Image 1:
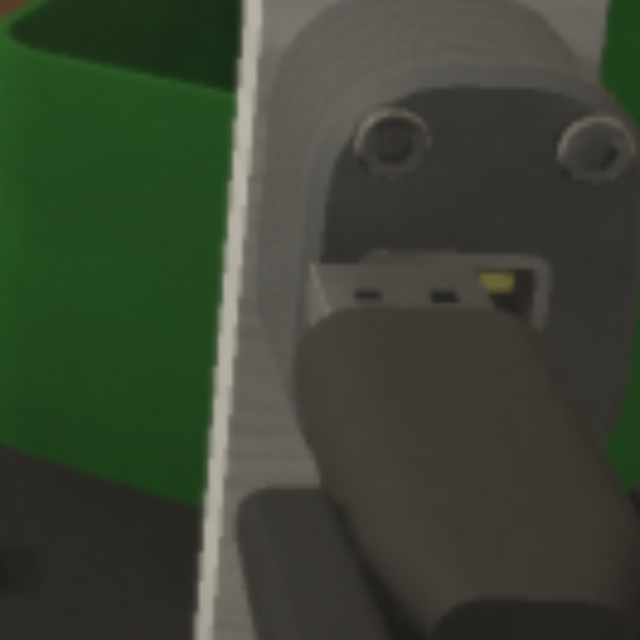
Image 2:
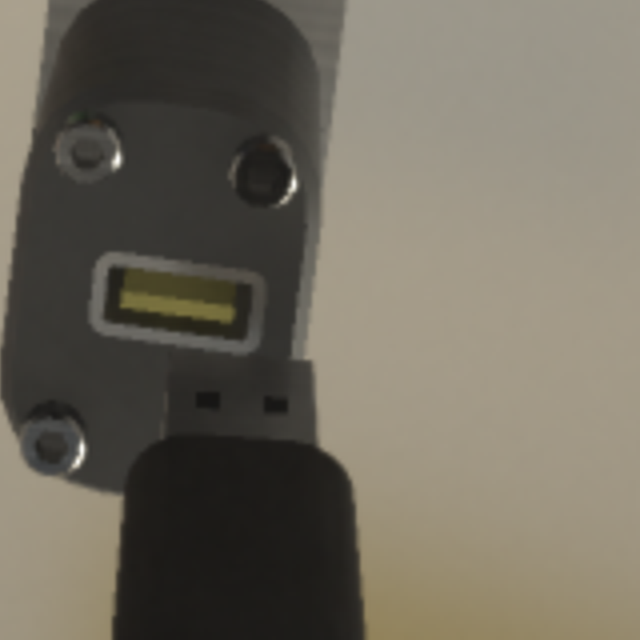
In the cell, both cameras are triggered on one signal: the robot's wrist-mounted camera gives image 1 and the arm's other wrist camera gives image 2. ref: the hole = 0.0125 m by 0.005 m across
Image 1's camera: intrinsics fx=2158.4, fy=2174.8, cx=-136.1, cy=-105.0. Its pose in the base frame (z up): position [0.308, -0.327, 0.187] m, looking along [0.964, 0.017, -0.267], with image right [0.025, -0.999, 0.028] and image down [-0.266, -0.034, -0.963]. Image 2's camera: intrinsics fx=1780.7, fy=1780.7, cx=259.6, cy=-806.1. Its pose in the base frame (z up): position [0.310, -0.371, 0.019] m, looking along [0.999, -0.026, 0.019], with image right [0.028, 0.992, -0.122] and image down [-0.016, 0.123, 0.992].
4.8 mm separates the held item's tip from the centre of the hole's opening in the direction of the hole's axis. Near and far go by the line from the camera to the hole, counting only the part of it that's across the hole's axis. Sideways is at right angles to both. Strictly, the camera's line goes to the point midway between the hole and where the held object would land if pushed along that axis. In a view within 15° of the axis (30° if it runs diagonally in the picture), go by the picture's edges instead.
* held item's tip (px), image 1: (390, 291)
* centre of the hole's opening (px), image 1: (450, 296)
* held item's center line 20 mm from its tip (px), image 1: (443, 423)
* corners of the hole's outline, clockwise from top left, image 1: (370, 263), (537, 269), (529, 329), (365, 323)
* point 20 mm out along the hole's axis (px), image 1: (521, 430)
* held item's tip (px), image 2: (239, 379)
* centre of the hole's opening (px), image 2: (178, 302)
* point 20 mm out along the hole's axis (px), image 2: (157, 476)
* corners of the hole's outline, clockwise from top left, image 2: (108, 263), (254, 284), (247, 342), (101, 321)
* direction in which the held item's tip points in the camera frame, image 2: [-0.01, -0.04, 1.00]
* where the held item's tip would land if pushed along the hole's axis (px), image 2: (241, 341)
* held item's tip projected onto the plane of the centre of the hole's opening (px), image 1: (377, 263)
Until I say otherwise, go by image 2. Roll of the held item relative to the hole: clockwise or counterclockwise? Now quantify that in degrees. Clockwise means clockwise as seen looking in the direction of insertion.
2° counterclockwise
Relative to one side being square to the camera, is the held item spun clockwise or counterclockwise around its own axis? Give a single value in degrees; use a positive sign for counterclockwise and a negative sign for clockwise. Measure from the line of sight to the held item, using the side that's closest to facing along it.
-5
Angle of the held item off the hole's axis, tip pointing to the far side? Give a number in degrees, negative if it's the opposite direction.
-1
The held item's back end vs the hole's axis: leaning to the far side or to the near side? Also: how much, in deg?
1° to the far side
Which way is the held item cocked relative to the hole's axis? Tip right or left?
left
